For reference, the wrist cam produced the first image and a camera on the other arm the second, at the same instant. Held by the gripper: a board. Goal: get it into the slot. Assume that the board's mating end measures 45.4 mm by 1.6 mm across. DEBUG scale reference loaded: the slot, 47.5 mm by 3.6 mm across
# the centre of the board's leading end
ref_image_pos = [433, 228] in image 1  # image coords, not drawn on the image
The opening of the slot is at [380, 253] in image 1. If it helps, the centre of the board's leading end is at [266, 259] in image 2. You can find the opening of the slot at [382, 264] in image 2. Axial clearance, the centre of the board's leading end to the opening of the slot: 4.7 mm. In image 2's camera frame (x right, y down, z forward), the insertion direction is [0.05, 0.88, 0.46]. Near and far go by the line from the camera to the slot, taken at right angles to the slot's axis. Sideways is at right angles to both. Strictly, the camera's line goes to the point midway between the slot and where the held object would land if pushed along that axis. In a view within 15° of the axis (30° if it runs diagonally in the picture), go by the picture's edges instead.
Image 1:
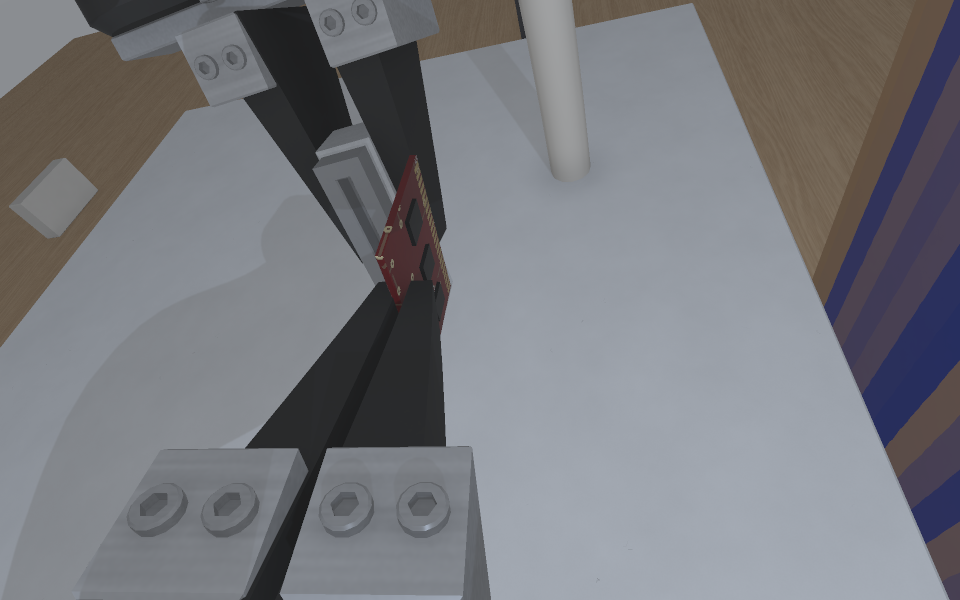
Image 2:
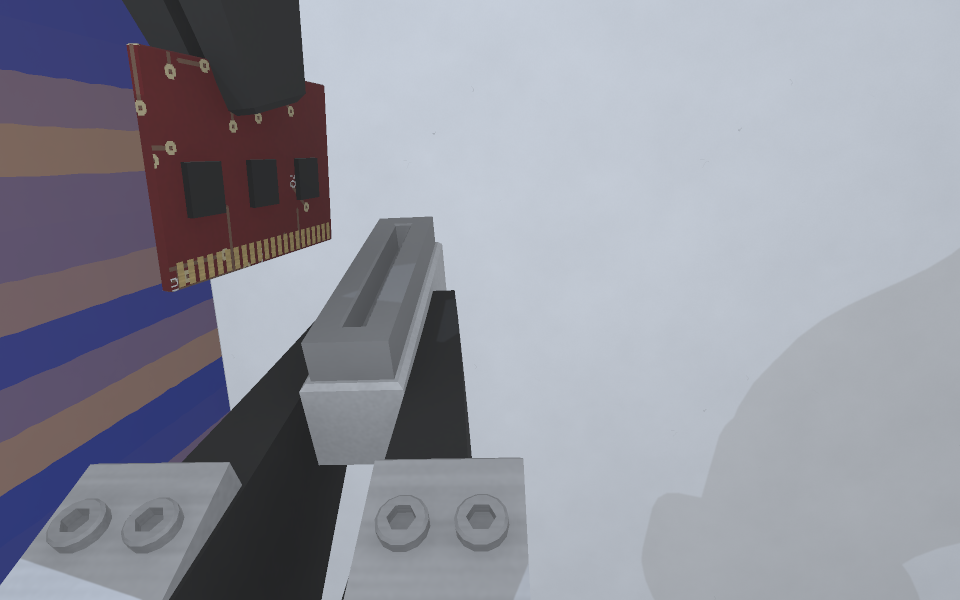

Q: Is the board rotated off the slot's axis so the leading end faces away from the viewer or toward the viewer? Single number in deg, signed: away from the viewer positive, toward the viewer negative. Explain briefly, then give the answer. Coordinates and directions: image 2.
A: If it were straight, the board would be seen about 70° from end-on
It's seen about 78° from end-on
Its tail end leans 78 - 70 = 8° away from the viewer, so its leading end points toward the viewer
So: -8

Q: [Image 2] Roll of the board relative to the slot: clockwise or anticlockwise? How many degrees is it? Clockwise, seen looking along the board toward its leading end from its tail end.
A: 11° clockwise

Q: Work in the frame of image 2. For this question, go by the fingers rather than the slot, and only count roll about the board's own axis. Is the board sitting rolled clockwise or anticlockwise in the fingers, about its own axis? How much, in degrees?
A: 3° anticlockwise

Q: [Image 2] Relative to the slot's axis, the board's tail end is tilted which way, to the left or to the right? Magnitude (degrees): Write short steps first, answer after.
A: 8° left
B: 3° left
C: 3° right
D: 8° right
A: Leading end at [266, 259]
20 mm back along its center line: [256, 146]
If it were straight, that would be at [236, 148]
The difference has a component of 18.4 px to the right
At about 6.35 px/mm, that's 18.4 / 6.35 = 2.9 mm
Its tail end leans asin(2.9 / 20) = 8° that way, so its leading end points to the left
So: D
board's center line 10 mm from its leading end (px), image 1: [425, 255]
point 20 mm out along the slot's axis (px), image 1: [361, 297]
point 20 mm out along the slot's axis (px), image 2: [367, 161]
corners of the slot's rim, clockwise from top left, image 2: [395, 224], [410, 223], [364, 325], [341, 326]
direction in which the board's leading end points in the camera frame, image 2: [-0.04, 0.96, 0.29]
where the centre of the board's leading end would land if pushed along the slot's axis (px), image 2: [272, 282]
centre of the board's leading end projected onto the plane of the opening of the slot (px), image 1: [435, 219]

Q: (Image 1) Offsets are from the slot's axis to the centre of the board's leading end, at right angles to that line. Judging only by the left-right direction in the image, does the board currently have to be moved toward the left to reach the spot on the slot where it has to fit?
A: Yes
